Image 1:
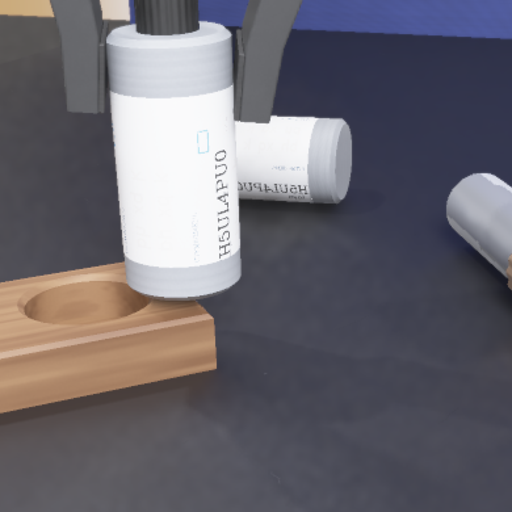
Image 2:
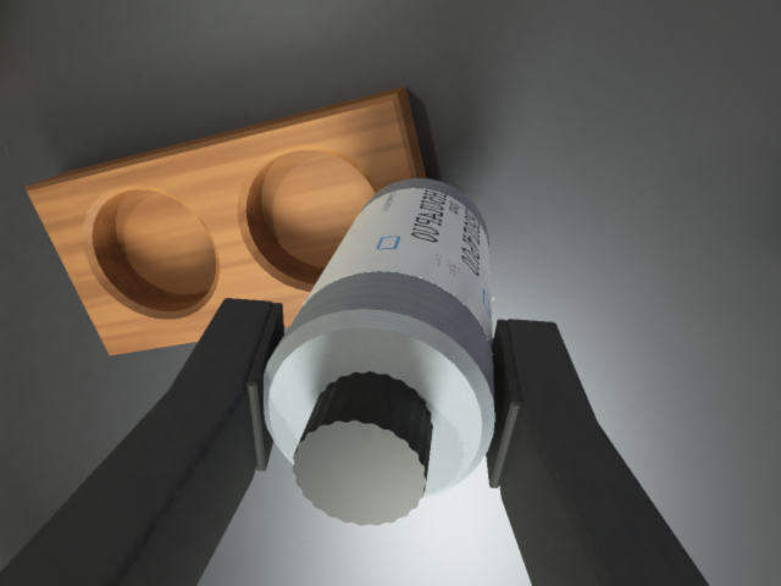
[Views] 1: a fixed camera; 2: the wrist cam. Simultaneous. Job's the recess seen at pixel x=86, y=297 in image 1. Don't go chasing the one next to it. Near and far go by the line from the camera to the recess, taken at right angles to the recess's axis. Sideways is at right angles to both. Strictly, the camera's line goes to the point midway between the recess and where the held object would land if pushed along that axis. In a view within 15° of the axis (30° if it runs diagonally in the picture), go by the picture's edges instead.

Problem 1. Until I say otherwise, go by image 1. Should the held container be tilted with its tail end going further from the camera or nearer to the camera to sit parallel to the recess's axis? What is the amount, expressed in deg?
0 degrees
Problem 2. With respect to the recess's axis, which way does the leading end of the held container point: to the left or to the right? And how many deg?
0 degrees
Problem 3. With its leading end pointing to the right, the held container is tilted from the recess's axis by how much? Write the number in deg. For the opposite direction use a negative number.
0
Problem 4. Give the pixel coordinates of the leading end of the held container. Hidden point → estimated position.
(184, 281)
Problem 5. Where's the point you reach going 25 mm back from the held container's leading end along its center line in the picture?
(179, 209)
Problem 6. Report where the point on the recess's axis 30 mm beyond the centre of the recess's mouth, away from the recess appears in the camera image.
(76, 211)
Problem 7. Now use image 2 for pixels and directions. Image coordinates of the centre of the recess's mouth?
(311, 222)
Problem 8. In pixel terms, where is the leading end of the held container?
(420, 243)
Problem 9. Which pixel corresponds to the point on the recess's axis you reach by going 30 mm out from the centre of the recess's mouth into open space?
(279, 260)
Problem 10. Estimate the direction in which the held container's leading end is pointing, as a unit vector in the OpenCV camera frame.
[0.14, -0.43, 0.89]
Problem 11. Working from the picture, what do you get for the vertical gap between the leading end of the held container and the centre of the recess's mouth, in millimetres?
4.2
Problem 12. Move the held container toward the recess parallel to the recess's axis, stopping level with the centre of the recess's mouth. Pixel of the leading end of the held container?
(422, 238)
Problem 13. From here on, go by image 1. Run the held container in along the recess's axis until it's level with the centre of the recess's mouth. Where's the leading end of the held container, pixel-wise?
(184, 293)
